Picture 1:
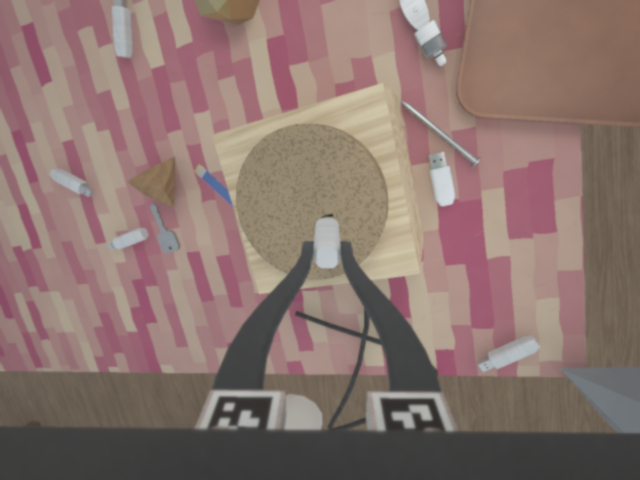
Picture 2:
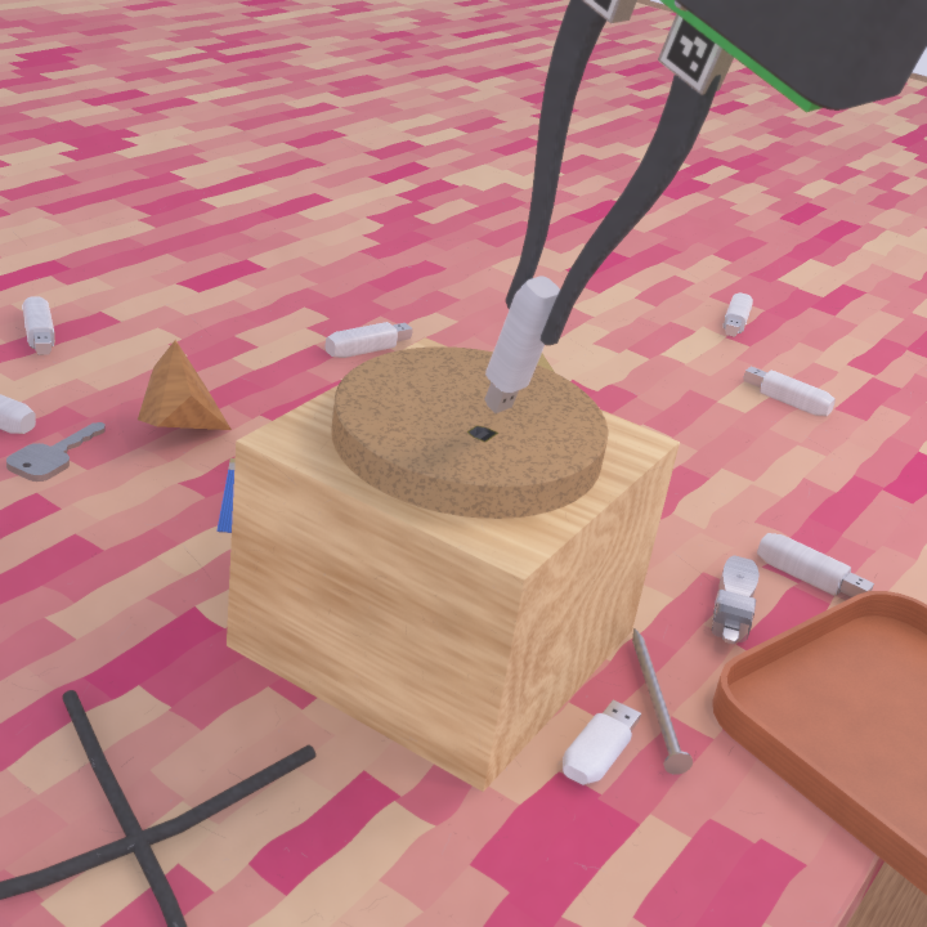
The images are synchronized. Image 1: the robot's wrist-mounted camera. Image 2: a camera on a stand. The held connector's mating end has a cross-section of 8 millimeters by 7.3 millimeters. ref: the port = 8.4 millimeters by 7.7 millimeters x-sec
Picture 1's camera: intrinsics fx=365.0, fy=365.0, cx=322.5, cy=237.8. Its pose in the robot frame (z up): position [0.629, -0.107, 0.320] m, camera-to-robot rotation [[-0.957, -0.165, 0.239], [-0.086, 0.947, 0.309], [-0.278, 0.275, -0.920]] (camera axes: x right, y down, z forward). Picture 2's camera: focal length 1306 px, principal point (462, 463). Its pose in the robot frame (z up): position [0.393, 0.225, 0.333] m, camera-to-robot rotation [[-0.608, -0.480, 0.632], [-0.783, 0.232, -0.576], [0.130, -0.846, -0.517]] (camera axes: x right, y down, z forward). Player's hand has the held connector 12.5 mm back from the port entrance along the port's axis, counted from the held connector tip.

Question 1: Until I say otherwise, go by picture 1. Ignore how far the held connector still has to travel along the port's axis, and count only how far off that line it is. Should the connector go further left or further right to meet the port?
left
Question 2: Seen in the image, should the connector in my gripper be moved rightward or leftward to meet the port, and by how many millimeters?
Leftward, 2.8 mm
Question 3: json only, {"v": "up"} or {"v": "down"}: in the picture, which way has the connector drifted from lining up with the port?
{"v": "up"}
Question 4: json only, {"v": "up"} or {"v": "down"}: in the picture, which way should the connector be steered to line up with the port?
{"v": "down"}
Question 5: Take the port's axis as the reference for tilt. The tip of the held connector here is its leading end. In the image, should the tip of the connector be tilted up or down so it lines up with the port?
down
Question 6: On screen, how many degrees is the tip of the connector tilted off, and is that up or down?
3°, up
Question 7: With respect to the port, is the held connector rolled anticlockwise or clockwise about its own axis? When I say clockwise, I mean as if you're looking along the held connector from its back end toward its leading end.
clockwise
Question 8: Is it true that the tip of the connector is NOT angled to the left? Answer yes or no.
no
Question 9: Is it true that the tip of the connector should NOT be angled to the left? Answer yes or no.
yes
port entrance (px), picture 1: (328, 221)
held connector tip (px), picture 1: (327, 223)
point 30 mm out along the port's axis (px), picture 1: (313, 234)
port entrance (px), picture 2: (481, 433)
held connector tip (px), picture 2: (496, 404)
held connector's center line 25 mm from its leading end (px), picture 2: (518, 350)
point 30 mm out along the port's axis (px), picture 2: (494, 357)
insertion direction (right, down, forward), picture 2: [-0.13, 0.85, 0.52]
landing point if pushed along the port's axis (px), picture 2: (491, 435)
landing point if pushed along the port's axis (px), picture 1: (332, 218)
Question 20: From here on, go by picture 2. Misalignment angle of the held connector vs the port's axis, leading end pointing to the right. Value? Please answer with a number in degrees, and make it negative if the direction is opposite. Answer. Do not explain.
-9
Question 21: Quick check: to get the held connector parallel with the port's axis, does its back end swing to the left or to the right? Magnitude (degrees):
9° left
